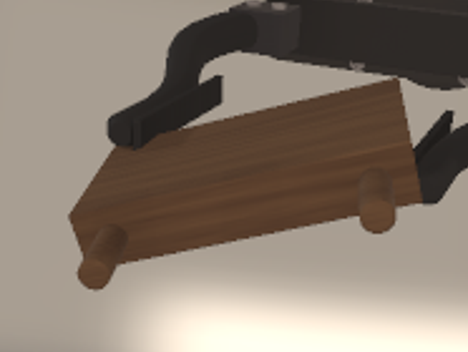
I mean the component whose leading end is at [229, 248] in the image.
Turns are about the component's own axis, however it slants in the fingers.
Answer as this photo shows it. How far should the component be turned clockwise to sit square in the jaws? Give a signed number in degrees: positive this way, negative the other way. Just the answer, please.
+18
